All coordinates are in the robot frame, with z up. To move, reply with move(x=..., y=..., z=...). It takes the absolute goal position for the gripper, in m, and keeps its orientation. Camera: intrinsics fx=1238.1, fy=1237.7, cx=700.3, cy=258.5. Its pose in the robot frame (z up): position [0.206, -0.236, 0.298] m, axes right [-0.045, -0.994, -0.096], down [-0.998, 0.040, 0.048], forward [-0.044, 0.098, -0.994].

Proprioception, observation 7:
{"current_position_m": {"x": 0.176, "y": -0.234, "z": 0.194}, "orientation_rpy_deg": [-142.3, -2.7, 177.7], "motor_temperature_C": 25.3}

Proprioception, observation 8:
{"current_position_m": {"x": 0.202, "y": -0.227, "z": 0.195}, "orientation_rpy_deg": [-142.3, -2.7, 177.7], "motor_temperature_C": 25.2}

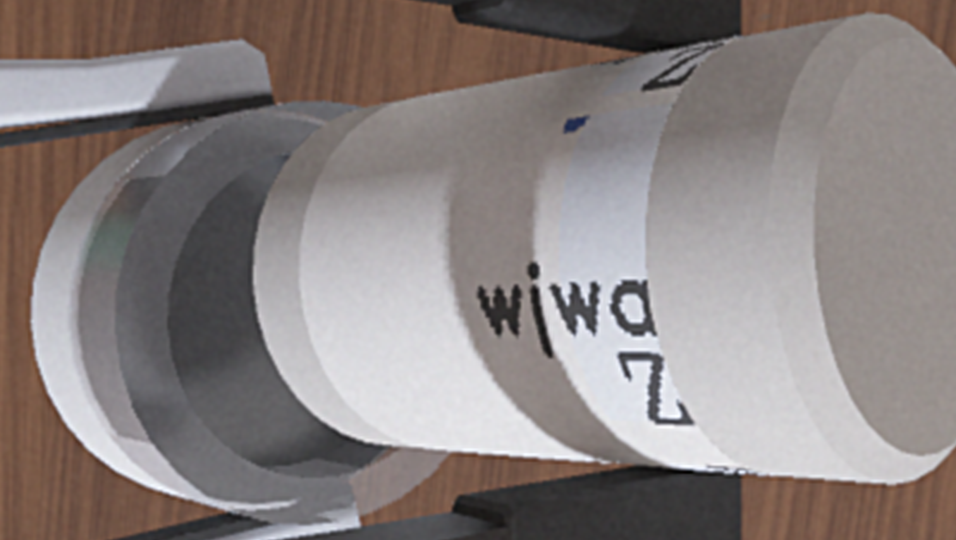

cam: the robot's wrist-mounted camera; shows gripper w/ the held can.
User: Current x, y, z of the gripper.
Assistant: {"x": 0.202, "y": -0.227, "z": 0.195}
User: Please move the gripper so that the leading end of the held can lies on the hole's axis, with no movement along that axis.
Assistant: move(x=0.198, y=-0.228, z=0.193)
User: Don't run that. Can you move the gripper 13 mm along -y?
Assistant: move(x=0.202, y=-0.240, z=0.195)
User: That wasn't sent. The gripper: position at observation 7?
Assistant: {"x": 0.176, "y": -0.234, "z": 0.194}
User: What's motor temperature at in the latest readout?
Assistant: 25.2 C
